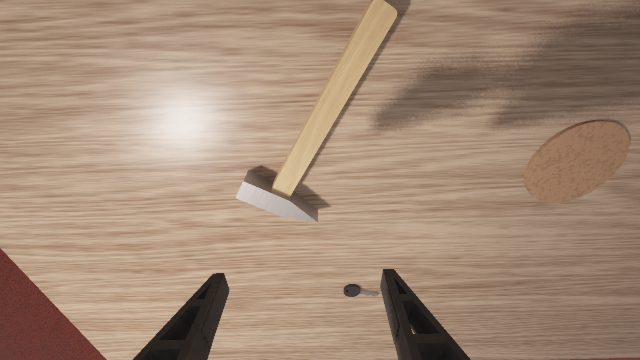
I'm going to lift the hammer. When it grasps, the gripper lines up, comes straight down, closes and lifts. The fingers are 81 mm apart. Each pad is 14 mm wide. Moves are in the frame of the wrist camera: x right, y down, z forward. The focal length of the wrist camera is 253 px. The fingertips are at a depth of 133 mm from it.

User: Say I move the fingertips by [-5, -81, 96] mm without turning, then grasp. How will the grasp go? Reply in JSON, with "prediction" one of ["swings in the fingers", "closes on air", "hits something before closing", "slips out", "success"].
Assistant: {"prediction": "success"}

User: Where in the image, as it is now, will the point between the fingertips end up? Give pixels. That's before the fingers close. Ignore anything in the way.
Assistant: [304, 148]

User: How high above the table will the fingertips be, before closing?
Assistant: 8 mm

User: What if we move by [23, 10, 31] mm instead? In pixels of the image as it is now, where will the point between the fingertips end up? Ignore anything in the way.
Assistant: [342, 276]

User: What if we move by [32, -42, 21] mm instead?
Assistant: [358, 197]

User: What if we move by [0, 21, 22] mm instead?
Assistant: [306, 299]

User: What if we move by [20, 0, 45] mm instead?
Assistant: [337, 254]

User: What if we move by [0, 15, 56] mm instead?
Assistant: [308, 270]

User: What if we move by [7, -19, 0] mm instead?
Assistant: [317, 243]

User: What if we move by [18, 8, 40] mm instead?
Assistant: [334, 269]

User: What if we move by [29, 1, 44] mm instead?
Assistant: [349, 256]
